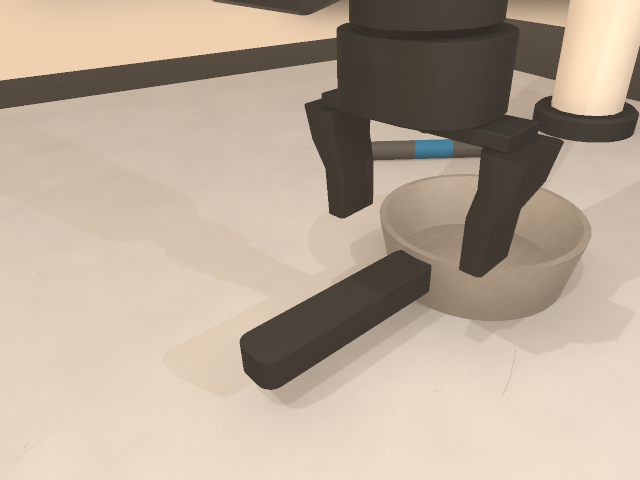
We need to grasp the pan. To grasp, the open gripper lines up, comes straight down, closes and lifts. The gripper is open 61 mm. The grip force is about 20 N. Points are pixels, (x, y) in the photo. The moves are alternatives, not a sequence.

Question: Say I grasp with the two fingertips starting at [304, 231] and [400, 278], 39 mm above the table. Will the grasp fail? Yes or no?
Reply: Yes

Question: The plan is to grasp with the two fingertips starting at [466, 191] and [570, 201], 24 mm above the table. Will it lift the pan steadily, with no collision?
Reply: No

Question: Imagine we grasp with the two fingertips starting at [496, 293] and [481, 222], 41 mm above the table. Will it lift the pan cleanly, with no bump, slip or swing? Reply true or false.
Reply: false

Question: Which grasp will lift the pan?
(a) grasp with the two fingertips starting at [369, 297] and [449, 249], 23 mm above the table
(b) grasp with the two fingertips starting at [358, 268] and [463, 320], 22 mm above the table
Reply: (b)
